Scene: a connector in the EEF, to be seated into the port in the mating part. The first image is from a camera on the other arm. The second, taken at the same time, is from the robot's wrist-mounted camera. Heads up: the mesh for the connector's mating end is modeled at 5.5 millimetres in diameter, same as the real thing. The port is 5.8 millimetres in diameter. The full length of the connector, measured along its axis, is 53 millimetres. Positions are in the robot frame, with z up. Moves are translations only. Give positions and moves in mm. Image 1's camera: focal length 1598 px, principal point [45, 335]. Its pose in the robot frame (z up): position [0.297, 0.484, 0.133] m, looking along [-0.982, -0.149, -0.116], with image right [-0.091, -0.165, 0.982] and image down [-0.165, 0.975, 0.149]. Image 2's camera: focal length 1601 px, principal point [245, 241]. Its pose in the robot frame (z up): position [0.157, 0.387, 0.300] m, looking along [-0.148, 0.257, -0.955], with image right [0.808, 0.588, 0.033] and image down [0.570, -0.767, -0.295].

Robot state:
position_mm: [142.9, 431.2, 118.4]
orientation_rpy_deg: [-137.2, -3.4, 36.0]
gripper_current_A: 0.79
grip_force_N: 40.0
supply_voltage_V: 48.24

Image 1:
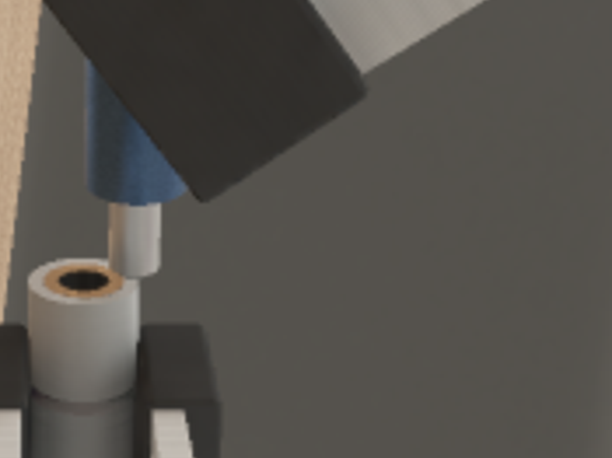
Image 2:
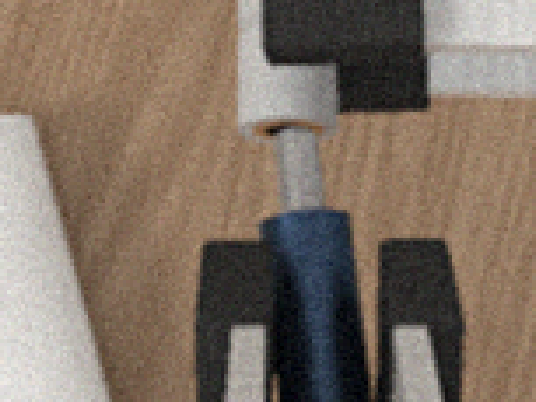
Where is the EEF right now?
[142.9, 431.2, 118.4]

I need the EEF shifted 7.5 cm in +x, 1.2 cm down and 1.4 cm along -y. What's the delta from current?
[75.0, -14.0, -12.0]
